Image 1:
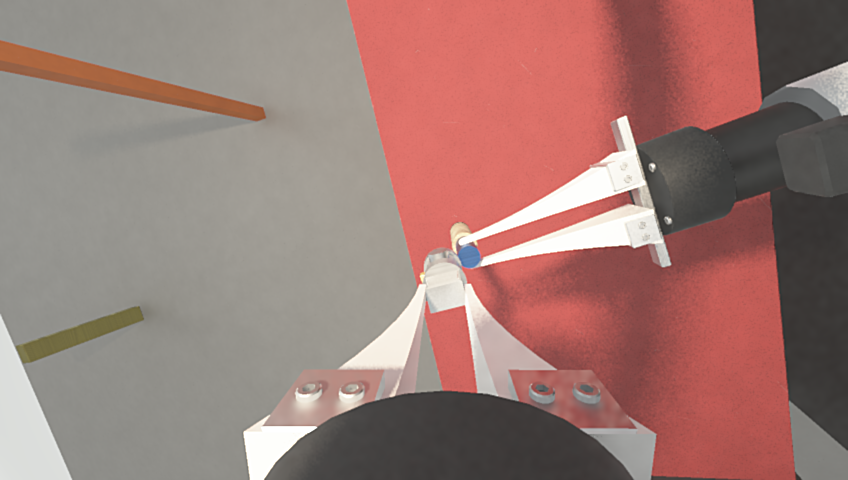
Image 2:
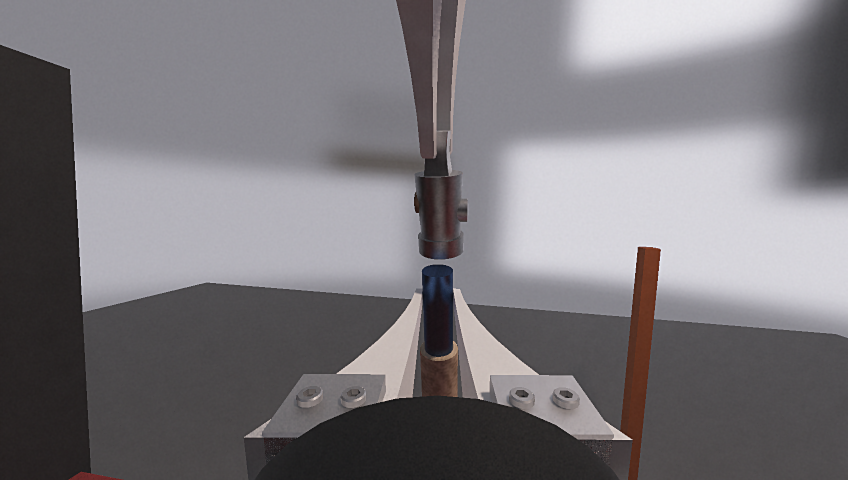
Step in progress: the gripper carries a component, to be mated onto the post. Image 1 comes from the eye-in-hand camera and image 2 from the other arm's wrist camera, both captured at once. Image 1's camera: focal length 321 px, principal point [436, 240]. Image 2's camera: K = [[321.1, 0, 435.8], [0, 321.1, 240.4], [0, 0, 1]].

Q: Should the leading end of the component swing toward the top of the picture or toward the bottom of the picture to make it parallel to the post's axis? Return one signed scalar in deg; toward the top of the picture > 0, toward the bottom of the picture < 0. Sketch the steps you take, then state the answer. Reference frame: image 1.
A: Leading end at [442, 265]
50 mm back along its center line: [445, 287]
If it were straight, that would be at [441, 286]
The difference has a component of 0.9 px toward the bottom of the picture
At about 1.74 px/mm, that's 0.9 / 1.74 = 0.5 mm
Its tail end leans asin(0.5 / 50) = 1° that way, so its leading end points toward the top of the picture
Answer: -1
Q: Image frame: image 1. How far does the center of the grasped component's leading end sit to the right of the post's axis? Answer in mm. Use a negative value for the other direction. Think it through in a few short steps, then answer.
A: Leading end at [442, 265], post at [469, 257]
Gap along the axis ≈ 3.6 mm
Pushed straight on, it lands at [442, 263]
Its miss has a component of 26.6 px to the left
Scale that way ≈ 1.4 px/mm
Offset = 26.6 / 1.4 = 19.0 mm
Answer: -19.0
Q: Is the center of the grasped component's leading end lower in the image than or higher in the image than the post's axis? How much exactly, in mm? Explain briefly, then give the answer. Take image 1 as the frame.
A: Leading end at [442, 265], post at [469, 257]
Gap along the axis ≈ 3.6 mm
Pushed straight on, it lands at [442, 263]
Its miss has a component of 6.9 px toward the bottom of the picture
Scale that way ≈ 1.36 px/mm
Offset = 6.9 / 1.36 = 5.1 mm
Answer: lower, 5.1 mm
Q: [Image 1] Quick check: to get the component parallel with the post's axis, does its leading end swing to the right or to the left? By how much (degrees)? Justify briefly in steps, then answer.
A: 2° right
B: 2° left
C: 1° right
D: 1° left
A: Leading end at [442, 265]
50 mm back along its center line: [445, 287]
If it were straight, that would be at [441, 286]
The difference has a component of 3.2 px to the right
At about 1.81 px/mm, that's 3.2 / 1.81 = 1.8 mm
Its tail end leans asin(1.8 / 50) = 2° that way, so its leading end points to the left
Answer: A
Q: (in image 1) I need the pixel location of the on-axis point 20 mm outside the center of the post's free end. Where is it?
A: [471, 263]
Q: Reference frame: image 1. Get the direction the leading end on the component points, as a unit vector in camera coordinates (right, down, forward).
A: [-0.01, -0.17, 0.98]
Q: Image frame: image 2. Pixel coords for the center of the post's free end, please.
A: [437, 270]
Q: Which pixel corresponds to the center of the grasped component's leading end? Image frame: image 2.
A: [441, 250]
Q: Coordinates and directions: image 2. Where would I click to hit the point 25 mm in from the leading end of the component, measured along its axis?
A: [439, 208]
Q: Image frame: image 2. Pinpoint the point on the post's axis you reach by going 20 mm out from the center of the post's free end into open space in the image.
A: [436, 233]
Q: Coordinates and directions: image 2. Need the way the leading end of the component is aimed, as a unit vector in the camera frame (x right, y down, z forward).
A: [0.04, 0.94, 0.35]
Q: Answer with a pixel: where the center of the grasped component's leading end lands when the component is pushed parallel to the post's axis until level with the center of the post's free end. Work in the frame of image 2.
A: [441, 256]
